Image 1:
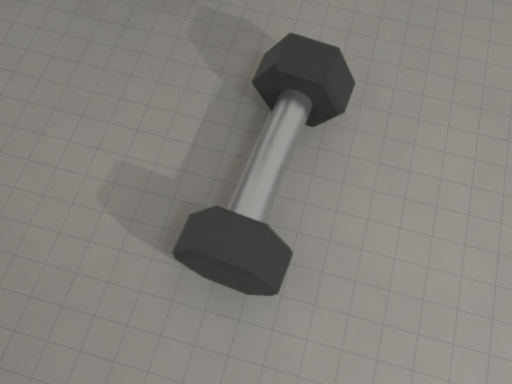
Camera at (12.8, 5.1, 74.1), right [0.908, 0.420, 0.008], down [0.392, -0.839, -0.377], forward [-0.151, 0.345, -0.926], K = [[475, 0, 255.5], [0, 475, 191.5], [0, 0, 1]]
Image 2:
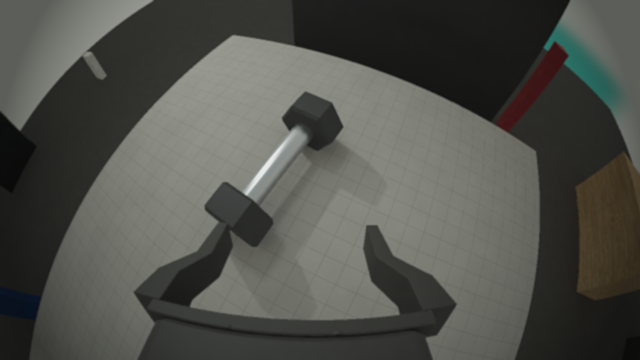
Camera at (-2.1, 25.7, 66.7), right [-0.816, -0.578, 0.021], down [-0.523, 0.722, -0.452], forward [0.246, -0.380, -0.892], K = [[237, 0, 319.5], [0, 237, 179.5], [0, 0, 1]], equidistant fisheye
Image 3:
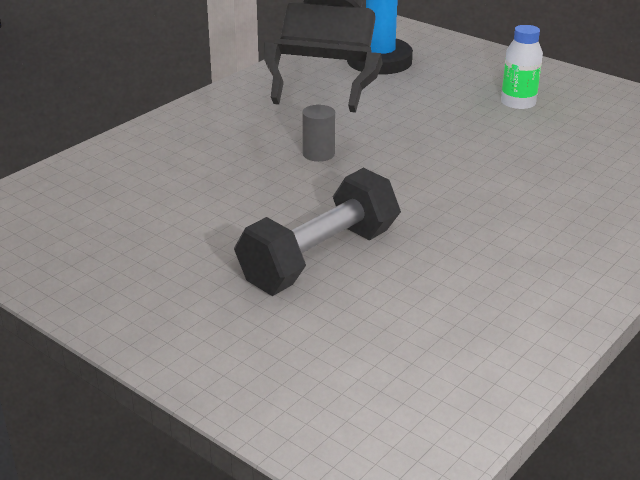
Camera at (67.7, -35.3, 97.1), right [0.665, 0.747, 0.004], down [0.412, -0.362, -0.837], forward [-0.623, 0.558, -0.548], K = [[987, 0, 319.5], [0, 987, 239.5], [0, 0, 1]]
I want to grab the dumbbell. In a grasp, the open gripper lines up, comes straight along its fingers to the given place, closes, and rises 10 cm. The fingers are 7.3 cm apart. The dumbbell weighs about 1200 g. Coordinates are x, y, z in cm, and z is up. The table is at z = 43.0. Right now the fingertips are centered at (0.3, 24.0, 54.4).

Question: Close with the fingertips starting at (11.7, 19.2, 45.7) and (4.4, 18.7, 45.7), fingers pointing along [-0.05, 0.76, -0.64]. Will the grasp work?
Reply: Yes
